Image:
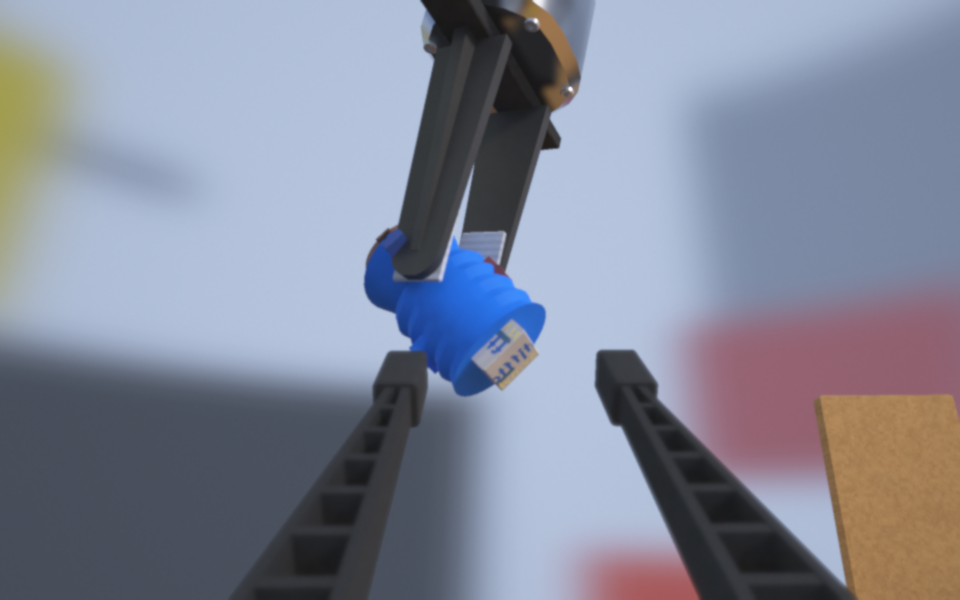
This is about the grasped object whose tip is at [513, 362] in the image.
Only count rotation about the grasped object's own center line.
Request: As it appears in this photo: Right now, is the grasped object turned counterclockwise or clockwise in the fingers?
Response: clockwise
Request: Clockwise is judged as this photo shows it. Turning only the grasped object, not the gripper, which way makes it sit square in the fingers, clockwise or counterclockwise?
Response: counterclockwise
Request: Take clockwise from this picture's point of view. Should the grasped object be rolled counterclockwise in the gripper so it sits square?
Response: yes
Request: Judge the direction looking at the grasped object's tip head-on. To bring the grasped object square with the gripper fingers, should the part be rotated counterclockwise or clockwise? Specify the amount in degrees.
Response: counterclockwise, 8.3°
